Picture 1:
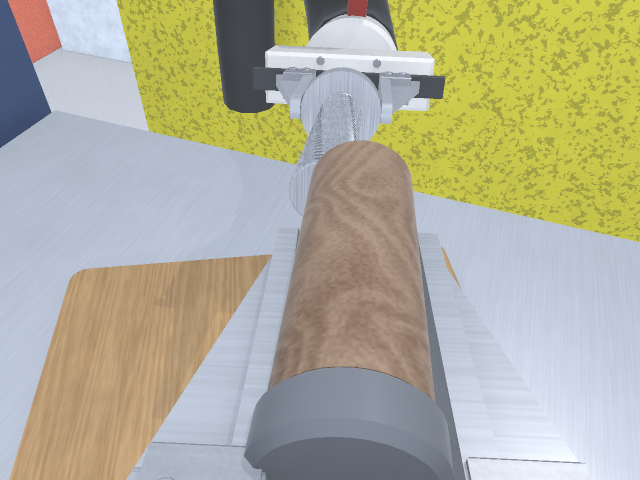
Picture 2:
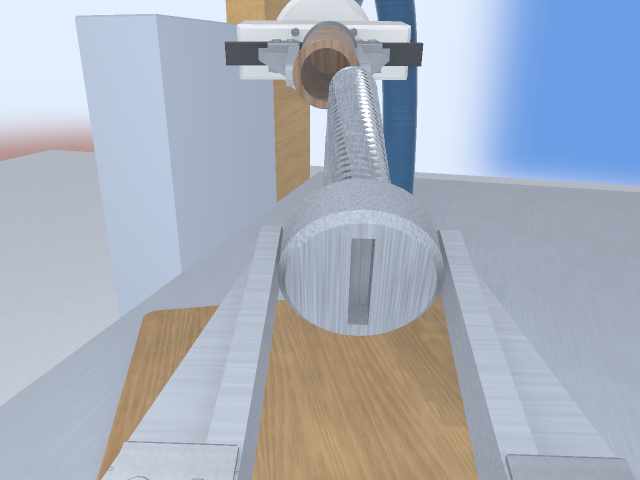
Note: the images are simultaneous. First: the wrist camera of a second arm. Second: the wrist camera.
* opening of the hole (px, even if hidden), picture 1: (360, 185)
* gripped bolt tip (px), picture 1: (321, 194)
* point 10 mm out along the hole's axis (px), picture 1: (361, 168)
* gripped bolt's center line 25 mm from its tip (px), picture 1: (328, 166)
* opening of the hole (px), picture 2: (326, 75)
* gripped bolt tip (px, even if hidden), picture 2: (352, 88)
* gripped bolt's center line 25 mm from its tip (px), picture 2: (353, 113)
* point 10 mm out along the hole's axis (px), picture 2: (325, 79)
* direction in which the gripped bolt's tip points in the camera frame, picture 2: [0.04, -0.61, 0.79]
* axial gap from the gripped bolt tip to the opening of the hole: 2 mm
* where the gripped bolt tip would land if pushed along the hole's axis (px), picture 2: (352, 87)
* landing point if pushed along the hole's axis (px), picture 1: (321, 198)
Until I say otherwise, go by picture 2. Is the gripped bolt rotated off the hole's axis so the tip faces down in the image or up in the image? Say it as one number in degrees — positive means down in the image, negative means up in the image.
-11
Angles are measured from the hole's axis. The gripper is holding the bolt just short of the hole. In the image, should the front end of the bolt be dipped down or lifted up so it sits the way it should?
down
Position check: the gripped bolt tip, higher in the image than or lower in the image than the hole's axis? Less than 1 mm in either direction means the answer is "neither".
lower
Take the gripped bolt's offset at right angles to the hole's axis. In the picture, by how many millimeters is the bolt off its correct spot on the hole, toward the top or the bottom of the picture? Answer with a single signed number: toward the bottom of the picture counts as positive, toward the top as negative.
+5 mm
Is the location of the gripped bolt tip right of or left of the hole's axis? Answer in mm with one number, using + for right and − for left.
11
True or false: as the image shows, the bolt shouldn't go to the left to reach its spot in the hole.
False
